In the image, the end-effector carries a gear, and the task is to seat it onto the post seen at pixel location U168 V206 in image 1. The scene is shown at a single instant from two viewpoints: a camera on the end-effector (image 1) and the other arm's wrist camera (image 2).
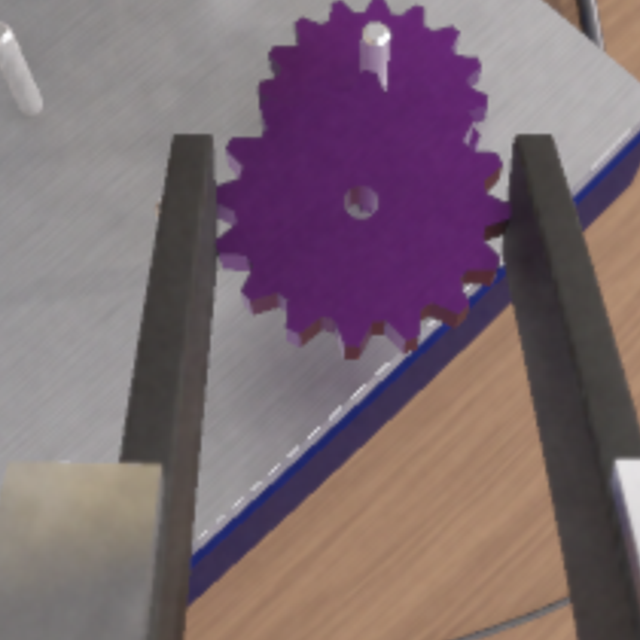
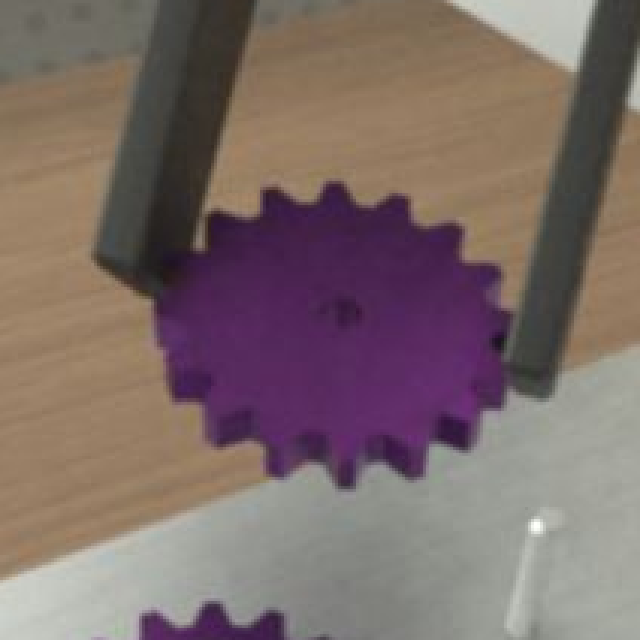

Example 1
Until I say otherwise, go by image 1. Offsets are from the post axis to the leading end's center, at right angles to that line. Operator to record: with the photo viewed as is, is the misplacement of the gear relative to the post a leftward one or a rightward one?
Rightward

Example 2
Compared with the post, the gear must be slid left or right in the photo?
Left

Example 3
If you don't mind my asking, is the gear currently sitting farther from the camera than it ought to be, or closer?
closer
